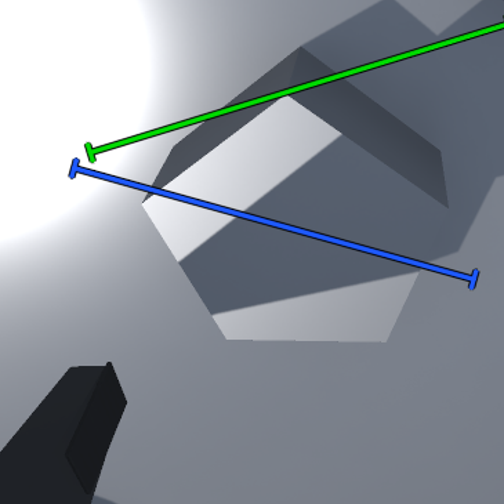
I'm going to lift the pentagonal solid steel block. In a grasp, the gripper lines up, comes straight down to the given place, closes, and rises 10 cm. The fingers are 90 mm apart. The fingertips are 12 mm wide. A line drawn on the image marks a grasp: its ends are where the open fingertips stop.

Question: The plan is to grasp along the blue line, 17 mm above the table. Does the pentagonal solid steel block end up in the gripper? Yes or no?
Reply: Yes
